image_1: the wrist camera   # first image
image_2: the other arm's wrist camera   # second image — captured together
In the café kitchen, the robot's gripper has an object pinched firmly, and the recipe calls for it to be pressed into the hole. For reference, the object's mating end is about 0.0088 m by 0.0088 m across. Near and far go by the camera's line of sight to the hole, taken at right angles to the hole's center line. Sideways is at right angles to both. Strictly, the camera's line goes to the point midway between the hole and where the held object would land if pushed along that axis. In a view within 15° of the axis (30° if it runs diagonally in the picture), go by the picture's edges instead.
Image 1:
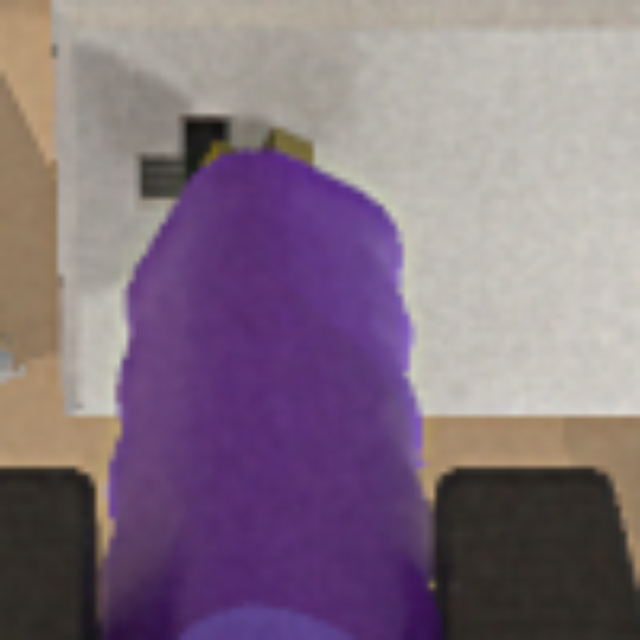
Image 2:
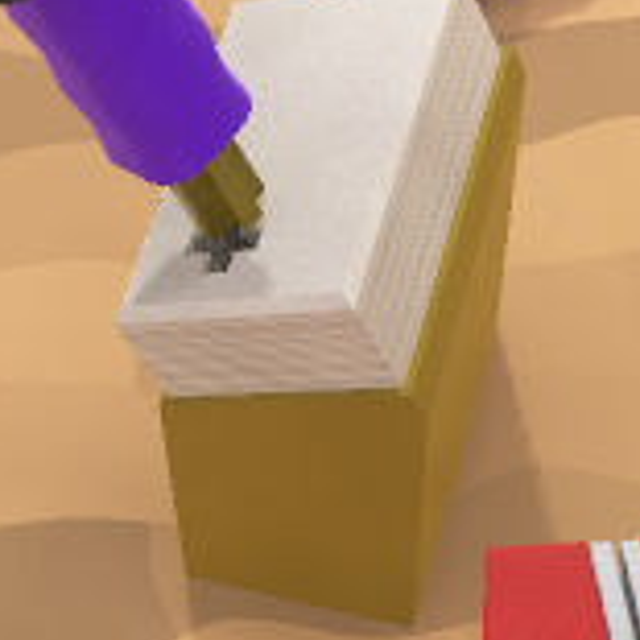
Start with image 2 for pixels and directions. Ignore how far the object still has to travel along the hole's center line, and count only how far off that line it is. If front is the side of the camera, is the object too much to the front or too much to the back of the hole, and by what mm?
Too much to the back, 3.0 mm.
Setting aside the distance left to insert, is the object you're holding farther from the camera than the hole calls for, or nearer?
Farther
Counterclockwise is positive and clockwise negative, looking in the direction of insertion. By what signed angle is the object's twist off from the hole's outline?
-29.4°
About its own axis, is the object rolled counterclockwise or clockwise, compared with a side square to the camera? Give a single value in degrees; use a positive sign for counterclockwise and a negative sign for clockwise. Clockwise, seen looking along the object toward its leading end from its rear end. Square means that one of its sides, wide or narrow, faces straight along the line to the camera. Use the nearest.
19.7
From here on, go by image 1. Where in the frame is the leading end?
(262, 182)
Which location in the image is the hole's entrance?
(205, 181)
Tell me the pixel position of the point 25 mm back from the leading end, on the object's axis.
(263, 361)
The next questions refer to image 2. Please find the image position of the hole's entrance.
(225, 239)
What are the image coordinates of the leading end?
(233, 211)
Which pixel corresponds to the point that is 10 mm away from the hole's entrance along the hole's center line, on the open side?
(185, 181)
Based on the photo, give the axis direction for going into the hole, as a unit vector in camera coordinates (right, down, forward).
[0.42, 0.48, 0.77]
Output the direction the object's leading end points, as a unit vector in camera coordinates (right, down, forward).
[0.42, 0.48, 0.77]
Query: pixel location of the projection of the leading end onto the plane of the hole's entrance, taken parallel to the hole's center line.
(234, 212)
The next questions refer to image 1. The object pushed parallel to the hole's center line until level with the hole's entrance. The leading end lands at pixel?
(262, 180)
